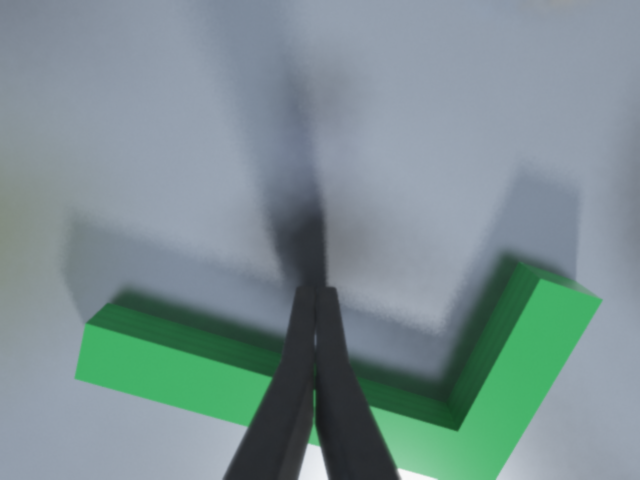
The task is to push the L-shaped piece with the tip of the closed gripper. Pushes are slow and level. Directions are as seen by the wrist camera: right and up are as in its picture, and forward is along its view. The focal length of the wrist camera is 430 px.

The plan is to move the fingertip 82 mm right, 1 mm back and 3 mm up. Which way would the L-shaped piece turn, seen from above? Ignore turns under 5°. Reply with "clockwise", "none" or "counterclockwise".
clockwise

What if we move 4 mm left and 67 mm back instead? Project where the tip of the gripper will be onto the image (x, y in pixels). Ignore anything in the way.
[283, 409]

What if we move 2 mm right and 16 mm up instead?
[323, 262]
